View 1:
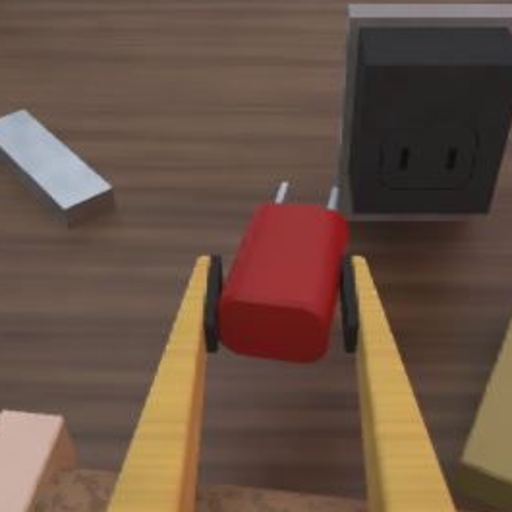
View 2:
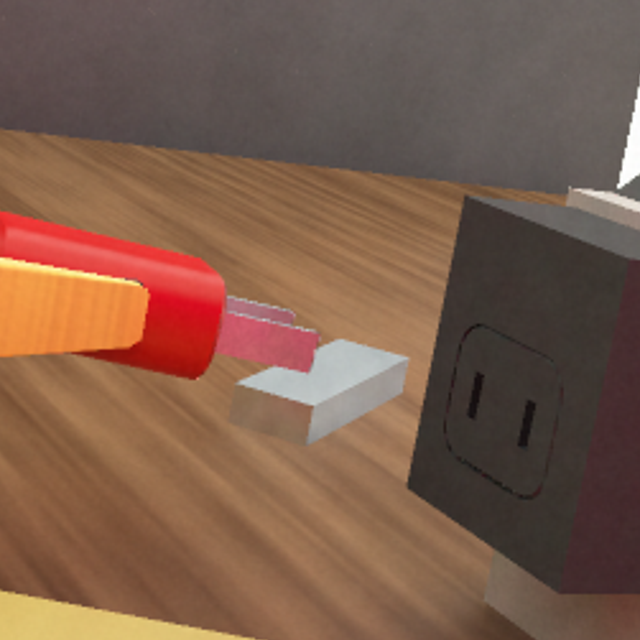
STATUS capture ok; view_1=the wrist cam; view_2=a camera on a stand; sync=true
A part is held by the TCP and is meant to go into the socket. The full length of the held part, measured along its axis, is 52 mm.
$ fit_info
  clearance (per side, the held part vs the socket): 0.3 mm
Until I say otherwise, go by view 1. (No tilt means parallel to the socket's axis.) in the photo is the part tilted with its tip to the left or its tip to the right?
right

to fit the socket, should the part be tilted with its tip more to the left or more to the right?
left

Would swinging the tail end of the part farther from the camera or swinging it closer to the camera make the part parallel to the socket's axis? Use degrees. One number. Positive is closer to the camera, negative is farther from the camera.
-8

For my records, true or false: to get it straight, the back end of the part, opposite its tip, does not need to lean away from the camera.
False
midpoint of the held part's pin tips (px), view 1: (310, 195)
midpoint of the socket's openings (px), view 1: (428, 159)
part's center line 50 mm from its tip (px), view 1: (272, 325)
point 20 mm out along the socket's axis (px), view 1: (439, 206)
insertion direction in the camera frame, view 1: [0.00, -0.69, 0.72]
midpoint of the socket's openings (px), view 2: (500, 409)
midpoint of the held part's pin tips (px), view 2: (302, 341)
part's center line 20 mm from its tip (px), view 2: (181, 314)
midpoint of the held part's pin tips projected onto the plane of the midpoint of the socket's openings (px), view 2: (384, 347)
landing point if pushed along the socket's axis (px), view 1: (308, 160)
